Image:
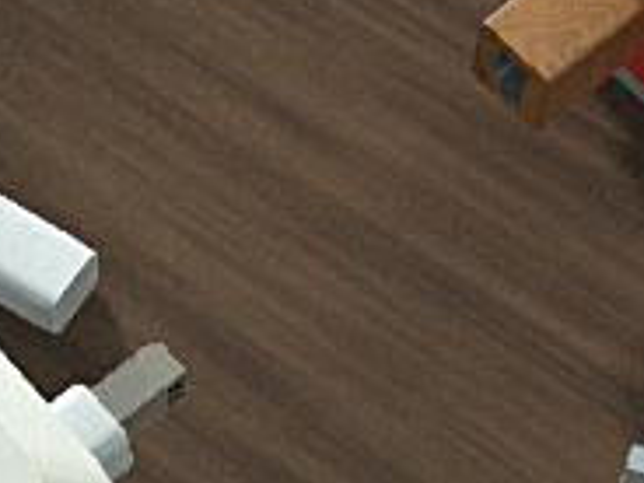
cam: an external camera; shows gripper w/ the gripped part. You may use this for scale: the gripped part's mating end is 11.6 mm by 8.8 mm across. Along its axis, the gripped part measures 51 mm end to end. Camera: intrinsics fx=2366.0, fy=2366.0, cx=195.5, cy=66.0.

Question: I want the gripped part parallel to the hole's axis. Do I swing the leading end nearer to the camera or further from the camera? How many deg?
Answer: 0.3° nearer
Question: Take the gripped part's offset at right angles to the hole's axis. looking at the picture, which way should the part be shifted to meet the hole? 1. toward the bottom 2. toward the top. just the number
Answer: 2
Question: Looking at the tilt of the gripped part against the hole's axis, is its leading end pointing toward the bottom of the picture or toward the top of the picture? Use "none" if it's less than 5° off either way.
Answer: none
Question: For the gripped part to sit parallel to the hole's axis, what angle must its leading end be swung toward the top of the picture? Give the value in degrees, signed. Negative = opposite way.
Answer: -0.5
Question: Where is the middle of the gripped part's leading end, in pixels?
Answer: (173, 369)
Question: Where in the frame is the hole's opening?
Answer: (509, 78)
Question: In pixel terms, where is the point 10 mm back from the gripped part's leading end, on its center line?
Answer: (128, 406)
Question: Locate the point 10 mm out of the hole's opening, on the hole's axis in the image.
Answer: (469, 109)
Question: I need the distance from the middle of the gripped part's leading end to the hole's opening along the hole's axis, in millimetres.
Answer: 81.8
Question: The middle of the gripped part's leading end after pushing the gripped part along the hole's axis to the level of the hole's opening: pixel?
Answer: (522, 98)
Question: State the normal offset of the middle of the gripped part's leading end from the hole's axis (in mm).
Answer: 4.4
